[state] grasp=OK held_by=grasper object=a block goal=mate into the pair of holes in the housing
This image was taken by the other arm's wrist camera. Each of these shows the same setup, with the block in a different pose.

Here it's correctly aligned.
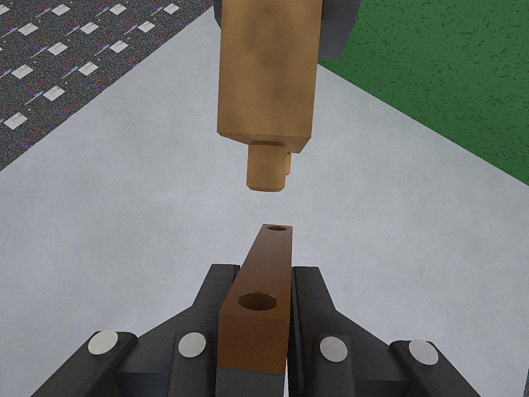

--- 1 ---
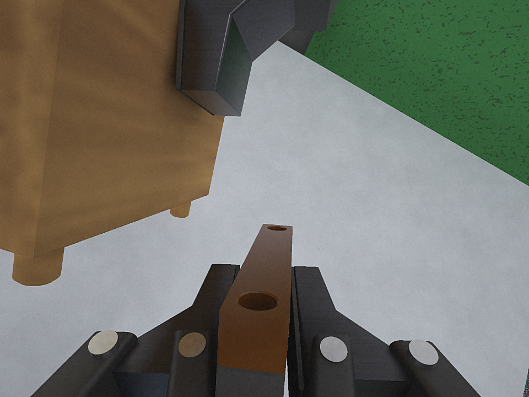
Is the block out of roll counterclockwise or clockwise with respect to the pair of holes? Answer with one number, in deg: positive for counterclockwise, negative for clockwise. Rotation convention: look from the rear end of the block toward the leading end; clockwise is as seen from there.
-2
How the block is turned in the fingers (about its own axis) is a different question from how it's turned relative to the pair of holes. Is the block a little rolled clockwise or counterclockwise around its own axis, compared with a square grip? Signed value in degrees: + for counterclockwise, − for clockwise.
0
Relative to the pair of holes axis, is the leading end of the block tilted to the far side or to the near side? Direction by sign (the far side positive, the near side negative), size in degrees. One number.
3
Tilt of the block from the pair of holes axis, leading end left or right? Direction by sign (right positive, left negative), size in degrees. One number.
-9
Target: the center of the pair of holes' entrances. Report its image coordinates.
x=270, y=251
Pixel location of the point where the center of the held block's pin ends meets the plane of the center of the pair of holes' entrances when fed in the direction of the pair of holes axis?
x=133, y=245

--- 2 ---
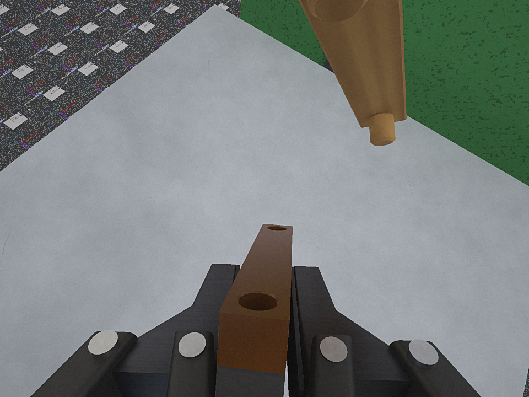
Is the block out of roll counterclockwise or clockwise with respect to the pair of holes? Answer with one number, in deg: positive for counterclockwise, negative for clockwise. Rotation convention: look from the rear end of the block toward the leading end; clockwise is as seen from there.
-20
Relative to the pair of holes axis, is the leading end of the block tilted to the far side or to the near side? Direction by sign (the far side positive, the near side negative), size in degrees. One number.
-13
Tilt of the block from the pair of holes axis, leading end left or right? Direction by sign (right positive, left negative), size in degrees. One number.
8
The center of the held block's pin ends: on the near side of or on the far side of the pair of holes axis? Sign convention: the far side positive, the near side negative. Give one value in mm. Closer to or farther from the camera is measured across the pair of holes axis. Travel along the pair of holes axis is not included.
-13.6
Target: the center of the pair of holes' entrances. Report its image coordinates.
x=270, y=251
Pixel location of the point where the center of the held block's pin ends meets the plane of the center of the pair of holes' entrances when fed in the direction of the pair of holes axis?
x=351, y=285

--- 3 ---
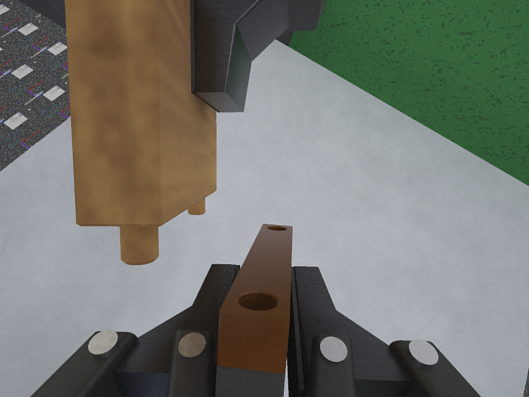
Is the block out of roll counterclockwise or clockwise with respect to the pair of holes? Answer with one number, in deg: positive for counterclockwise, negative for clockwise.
8
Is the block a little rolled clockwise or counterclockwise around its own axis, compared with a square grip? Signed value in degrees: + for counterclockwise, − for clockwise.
8
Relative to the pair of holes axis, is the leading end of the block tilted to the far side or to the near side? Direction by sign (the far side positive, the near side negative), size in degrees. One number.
-2
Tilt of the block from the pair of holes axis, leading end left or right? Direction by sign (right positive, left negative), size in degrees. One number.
3
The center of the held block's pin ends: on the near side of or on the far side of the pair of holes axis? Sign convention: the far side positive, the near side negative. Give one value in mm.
5.7
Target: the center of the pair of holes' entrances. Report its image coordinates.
x=270, y=251
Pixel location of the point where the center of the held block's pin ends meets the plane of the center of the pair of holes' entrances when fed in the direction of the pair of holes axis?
x=177, y=241

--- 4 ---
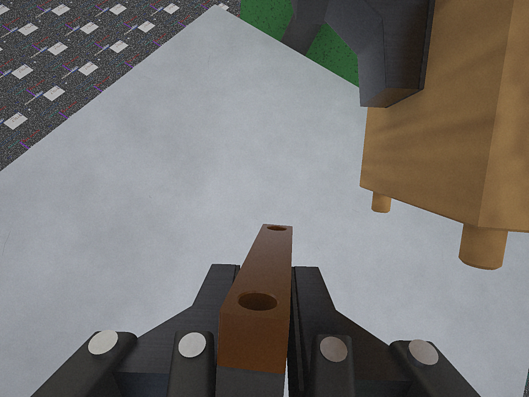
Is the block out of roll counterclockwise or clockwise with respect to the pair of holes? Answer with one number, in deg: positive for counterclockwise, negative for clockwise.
2
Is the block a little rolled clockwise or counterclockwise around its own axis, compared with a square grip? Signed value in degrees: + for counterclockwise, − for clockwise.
0
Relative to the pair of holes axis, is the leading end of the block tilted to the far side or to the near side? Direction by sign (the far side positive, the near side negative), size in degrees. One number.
0
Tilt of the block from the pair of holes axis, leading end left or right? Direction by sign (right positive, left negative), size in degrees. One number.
0
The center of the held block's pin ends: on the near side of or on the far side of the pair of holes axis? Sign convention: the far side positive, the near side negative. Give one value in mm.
11.0
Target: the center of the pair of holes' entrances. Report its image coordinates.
x=270, y=251
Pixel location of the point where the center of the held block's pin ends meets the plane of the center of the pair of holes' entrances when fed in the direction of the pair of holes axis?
x=409, y=257

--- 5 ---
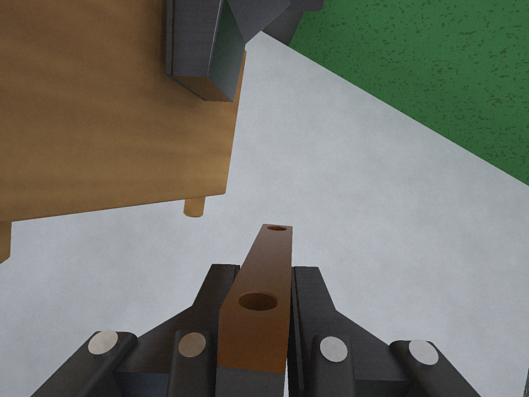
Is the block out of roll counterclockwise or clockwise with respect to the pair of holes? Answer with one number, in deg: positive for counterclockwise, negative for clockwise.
-16
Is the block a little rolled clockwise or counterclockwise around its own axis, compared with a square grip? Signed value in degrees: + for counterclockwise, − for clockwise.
-16
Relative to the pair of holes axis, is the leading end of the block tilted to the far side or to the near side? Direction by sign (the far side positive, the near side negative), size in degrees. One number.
2
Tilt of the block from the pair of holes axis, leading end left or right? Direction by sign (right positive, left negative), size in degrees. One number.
-6
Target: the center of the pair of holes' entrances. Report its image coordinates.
x=270, y=251
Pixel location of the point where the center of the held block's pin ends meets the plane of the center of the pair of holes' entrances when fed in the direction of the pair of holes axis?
x=125, y=249

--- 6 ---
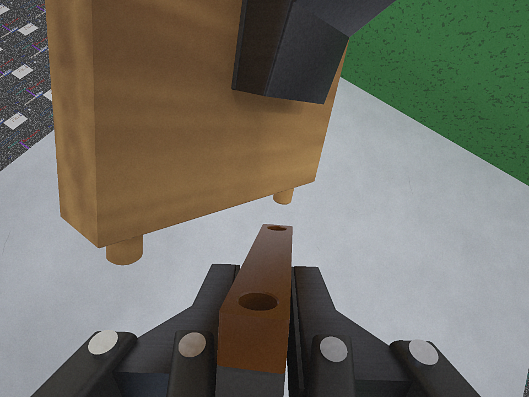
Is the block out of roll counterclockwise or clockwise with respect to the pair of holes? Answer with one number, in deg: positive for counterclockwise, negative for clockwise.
-29
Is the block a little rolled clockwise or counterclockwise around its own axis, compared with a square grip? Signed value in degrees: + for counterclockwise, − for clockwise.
0
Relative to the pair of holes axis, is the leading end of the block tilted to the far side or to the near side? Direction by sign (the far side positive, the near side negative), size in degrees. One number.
13
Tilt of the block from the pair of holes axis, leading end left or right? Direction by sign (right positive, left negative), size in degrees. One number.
-6
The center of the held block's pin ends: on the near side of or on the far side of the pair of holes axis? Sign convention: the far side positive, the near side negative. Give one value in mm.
1.7
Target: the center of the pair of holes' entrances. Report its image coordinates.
x=270, y=251
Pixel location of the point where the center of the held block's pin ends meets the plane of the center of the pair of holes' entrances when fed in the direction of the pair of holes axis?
x=223, y=246

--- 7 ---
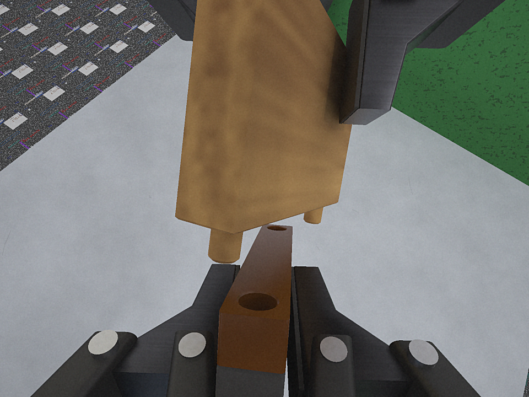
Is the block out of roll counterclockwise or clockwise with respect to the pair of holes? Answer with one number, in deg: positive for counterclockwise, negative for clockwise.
-22
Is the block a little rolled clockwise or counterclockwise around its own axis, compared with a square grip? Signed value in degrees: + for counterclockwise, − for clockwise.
-22
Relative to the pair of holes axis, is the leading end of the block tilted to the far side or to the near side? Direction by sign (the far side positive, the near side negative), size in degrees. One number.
0
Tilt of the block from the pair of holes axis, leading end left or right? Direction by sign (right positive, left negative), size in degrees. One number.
-4
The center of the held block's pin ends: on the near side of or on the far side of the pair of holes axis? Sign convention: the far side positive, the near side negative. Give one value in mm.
5.2
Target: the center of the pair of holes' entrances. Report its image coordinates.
x=270, y=251
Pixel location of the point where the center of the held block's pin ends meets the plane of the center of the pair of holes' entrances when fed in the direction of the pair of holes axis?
x=279, y=245
